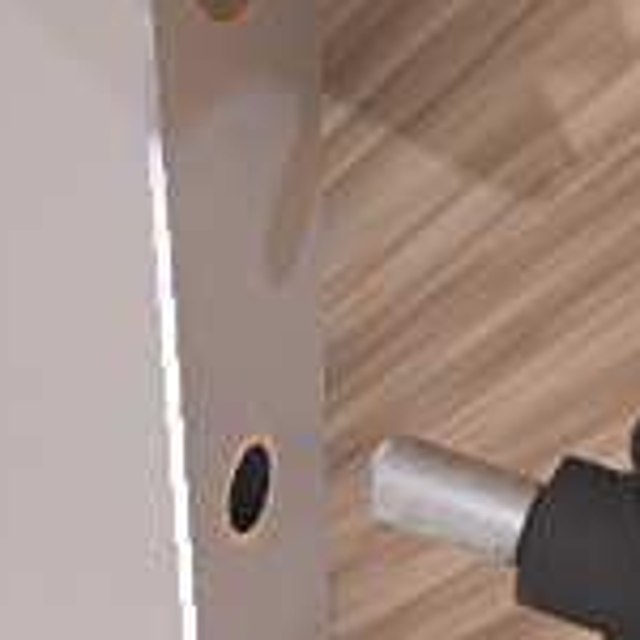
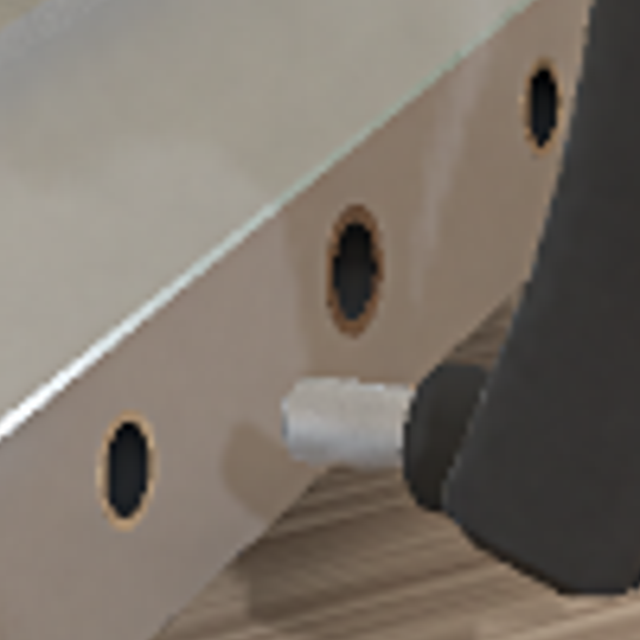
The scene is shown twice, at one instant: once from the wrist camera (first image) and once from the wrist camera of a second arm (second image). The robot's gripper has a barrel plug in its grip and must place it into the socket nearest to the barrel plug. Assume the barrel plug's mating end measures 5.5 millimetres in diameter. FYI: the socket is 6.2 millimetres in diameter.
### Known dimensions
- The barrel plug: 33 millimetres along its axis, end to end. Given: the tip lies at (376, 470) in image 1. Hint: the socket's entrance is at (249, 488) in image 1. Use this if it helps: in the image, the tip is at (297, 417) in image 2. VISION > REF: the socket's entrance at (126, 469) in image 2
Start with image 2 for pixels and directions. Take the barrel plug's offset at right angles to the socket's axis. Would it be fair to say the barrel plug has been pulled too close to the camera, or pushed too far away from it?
pushed
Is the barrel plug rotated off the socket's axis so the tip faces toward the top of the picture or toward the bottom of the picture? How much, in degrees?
3° up
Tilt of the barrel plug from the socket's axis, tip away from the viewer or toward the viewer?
away
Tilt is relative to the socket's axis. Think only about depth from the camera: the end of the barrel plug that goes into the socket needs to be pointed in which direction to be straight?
Toward the camera
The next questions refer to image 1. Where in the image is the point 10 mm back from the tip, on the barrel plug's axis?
(528, 524)
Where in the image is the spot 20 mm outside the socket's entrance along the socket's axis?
(535, 552)
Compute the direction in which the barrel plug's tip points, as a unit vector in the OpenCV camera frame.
[-0.90, -0.34, 0.29]
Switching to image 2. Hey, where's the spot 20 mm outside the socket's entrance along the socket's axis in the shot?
(410, 490)
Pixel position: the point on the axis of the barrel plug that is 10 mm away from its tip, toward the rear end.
(429, 435)
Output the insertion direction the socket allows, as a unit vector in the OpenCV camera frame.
[-0.92, -0.08, 0.38]
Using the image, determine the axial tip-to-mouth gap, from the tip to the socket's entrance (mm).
10.2
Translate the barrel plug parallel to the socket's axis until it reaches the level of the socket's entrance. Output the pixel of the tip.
(155, 408)
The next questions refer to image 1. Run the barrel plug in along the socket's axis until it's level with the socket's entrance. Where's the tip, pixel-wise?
(230, 440)
